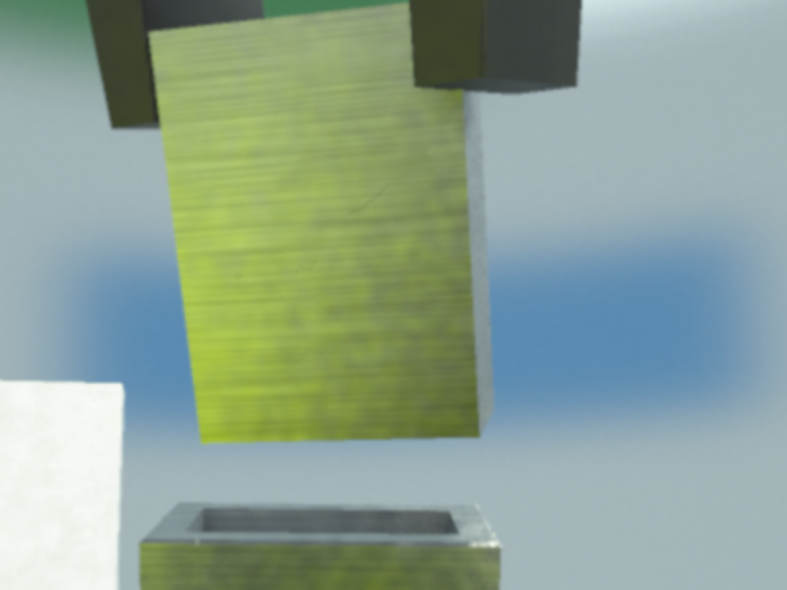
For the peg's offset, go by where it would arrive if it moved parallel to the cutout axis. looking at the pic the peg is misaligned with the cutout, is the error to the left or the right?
to the right
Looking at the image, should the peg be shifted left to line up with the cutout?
Yes
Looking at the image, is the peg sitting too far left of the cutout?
No
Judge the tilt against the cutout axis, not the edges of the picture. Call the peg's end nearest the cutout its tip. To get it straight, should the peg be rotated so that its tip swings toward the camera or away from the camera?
Toward the camera
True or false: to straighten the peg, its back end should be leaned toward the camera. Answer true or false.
false
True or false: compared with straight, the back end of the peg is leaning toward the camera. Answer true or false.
true
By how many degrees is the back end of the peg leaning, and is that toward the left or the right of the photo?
5°, toward the left.
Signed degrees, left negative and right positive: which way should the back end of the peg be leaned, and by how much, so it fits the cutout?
+5°
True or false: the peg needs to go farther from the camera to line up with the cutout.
True
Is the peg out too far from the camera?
No
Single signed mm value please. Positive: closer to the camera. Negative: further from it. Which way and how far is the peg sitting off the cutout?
6.6
